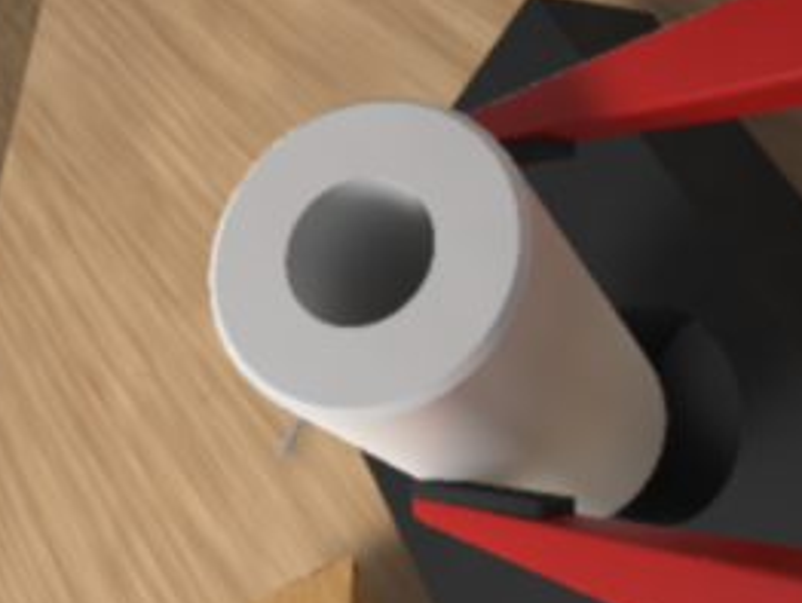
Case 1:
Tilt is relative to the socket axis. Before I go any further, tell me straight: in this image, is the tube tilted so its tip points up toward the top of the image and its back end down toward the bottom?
No
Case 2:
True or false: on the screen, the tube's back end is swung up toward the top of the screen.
True
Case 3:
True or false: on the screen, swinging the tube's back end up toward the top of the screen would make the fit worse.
True
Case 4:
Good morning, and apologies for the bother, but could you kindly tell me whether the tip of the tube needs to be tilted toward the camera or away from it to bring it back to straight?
Toward
